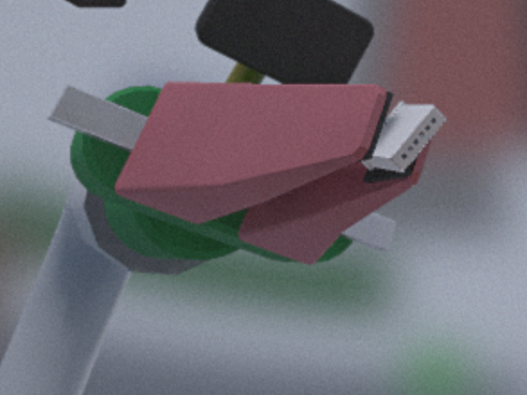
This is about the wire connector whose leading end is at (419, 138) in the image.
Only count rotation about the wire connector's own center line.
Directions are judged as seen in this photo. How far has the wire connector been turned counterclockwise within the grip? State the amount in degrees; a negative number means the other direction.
-19
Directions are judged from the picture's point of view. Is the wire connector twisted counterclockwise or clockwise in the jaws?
clockwise
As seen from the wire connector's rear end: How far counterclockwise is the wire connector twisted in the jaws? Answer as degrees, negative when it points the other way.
19
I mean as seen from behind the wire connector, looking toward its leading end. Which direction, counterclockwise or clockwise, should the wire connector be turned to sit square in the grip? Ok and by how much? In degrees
clockwise, 19 degrees
